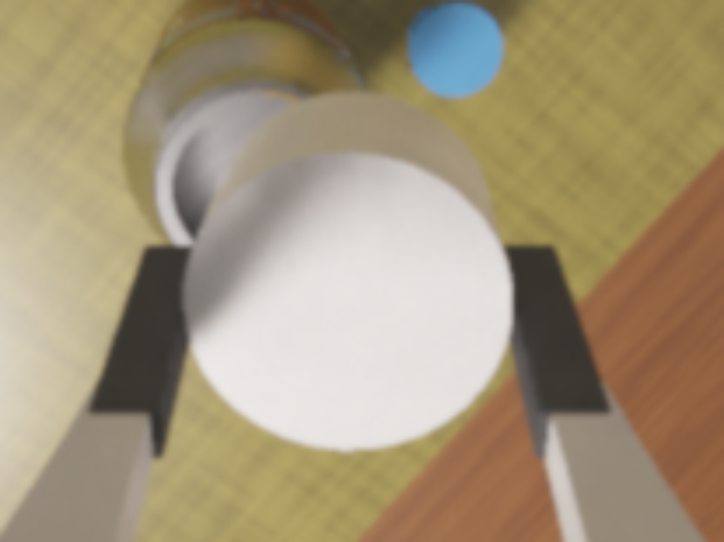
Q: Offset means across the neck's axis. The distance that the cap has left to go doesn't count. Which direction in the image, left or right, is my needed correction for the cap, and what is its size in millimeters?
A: Left, 15.1 mm

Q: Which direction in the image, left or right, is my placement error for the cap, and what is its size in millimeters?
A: Right, 15.1 mm

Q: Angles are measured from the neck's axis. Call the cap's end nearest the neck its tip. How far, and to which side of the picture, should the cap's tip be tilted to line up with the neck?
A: 8° to the left

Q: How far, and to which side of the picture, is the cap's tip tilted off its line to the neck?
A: 8° to the right

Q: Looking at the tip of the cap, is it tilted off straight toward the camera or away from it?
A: Toward

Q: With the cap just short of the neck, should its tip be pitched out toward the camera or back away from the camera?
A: Back away from the camera
